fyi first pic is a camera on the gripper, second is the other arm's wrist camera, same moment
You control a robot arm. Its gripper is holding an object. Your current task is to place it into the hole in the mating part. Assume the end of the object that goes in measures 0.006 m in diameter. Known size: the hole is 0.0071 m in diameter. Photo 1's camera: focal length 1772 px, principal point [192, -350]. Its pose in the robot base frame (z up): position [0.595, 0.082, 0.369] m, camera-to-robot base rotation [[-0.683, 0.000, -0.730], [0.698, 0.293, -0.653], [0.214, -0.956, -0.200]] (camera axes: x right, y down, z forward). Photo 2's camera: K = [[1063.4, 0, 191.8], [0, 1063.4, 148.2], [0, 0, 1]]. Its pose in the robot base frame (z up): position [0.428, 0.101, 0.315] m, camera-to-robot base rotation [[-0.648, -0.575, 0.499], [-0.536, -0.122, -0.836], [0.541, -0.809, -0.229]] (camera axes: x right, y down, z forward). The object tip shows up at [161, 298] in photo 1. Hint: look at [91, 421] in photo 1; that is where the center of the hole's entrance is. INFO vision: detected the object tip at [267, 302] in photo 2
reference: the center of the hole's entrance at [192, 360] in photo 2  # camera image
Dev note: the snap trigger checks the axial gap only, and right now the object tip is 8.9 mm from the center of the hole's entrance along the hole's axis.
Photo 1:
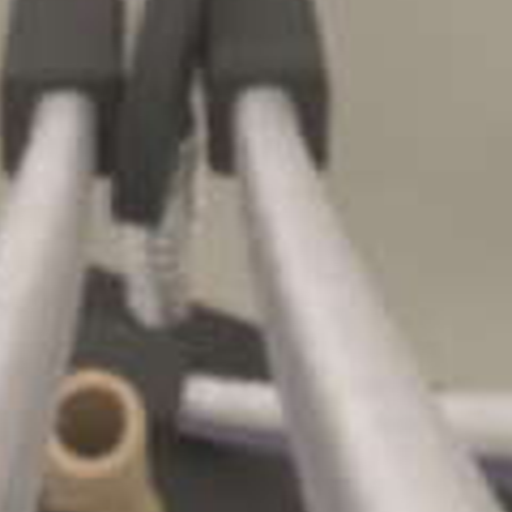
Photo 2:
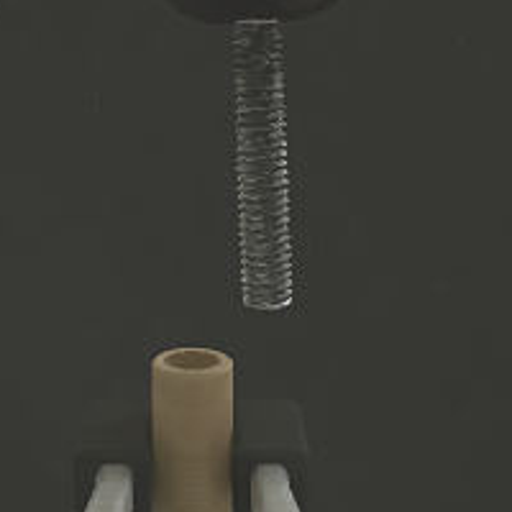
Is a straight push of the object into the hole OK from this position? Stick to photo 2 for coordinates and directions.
No. Tilt the object's tail end 3 deg right, pivoting on its tip. Move the object 9.1 mm left and 4.8 mm away from the camera. Then push it straight in.
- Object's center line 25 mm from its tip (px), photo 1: [164, 172]
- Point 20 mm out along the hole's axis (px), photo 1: [82, 323]
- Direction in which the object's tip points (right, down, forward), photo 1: [-0.02, 0.69, 0.72]
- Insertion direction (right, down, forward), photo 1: [0.00, 0.73, 0.69]
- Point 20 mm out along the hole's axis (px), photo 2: [192, 203]
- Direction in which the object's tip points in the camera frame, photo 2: [0.05, 0.98, 0.17]
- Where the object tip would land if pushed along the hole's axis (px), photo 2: [266, 374]
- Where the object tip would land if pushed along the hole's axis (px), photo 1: [162, 341]
